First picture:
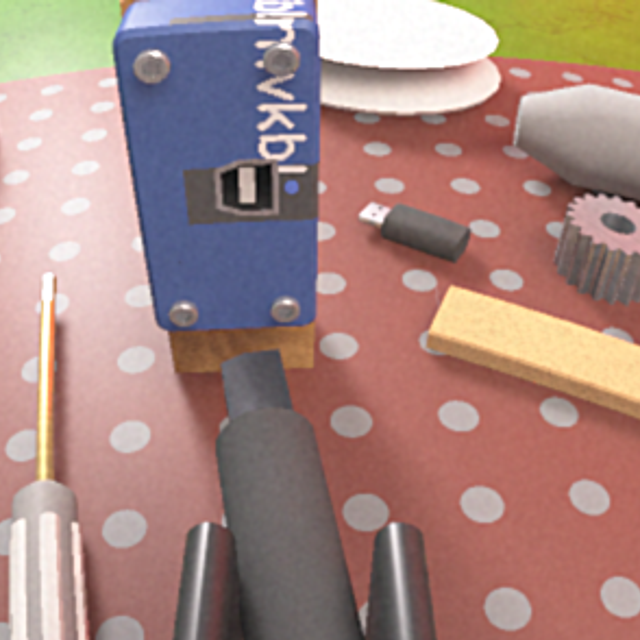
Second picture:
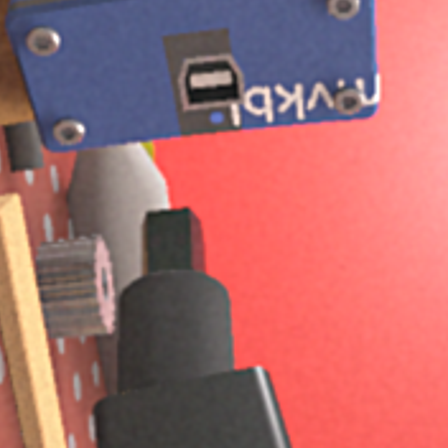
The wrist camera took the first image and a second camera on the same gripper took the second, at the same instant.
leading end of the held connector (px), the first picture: (251, 374)
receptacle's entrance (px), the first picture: (247, 188)
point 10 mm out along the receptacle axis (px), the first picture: (246, 224)
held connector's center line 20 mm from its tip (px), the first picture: (275, 500)
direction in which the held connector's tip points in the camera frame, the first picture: [-0.18, -0.81, 0.56]
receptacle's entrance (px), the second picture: (211, 81)
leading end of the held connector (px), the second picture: (172, 225)
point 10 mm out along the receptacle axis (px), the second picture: (214, 116)
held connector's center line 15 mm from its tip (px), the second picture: (175, 317)
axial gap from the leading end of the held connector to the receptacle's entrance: 34 mm
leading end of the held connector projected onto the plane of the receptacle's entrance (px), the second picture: (170, 89)
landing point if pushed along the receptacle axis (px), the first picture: (251, 223)

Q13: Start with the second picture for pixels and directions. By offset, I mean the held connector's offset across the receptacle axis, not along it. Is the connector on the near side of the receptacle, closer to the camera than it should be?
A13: No

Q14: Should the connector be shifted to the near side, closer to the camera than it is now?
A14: Yes

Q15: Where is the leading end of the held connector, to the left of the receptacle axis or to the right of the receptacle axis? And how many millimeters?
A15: left, 7 mm

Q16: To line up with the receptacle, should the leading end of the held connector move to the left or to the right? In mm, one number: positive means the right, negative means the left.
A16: 7

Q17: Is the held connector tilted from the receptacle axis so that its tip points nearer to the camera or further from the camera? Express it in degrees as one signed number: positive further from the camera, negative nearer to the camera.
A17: -8

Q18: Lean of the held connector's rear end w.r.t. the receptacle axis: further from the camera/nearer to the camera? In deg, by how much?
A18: further, 8°

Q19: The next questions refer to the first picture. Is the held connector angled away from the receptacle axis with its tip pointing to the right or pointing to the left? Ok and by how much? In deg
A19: left, 8°

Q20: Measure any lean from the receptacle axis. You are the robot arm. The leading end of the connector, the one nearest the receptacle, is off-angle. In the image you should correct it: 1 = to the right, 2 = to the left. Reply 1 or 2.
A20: 1
